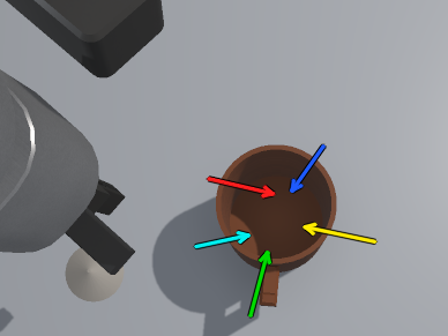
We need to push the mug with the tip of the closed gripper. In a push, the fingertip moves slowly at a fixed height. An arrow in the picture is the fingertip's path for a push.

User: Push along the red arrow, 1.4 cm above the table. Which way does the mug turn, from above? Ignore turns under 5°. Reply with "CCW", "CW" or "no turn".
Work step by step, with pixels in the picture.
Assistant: The push goes from [209, 178] to [272, 193].
In the picture, it goes mostly right.
The center of mass is at [275, 222].
The push's line passes above the center of mass.
Pushing right, above the center of mass, turns it clockwise.
Answer: CW
